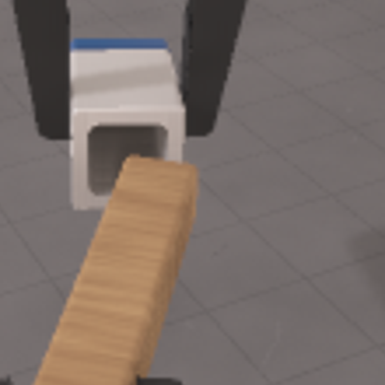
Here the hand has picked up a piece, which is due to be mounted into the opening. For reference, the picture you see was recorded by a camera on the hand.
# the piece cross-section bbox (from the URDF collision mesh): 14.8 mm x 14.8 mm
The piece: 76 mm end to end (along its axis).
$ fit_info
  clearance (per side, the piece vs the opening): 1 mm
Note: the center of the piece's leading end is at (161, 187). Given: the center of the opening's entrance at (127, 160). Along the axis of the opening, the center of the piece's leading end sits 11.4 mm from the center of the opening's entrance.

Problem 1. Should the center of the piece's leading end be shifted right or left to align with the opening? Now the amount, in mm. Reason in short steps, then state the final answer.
Tip at (161, 187), opening at (127, 160)
Gap along the axis ≈ 11.4 mm
Pushed straight in, it lands at (156, 161)
Its miss has a component of 28.5 px right
Scale that way ≈ 4.73 px/mm
Offset = 28.5 / 4.73 = 6.0 mm
Answer: left, 6.0 mm
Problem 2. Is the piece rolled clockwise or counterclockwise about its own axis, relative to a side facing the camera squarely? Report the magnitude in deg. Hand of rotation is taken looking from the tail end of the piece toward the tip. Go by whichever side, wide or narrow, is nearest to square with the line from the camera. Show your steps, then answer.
Across its tip, its midline runs from (129, 182) to (193, 192)
Square to the camera, that would run from (130, 176) to (192, 198)
So it's rolled about 14° counterclockwise
Answer: counterclockwise, 14 deg
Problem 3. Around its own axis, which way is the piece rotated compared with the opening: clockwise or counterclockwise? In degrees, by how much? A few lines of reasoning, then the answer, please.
Across its tip, its midline runs from (129, 182) to (193, 192)
Matched to the opening, that would run from (129, 182) to (193, 192)
So it's rolled about 0°
Answer: 0 deg
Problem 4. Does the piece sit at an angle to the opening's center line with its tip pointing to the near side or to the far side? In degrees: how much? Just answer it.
near side, 7 deg
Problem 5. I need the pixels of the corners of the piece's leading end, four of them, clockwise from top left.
(129, 156), (195, 165), (192, 217), (129, 208)
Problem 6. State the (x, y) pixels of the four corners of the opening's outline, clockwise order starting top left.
(87, 124), (169, 123), (165, 195), (87, 196)
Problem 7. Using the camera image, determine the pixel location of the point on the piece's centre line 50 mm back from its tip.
(98, 367)
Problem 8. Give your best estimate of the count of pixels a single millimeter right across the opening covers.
4.7
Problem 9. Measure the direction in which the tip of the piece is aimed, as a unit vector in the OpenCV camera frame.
[0.27, -0.68, 0.69]
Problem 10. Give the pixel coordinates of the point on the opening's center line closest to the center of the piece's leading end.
(131, 186)
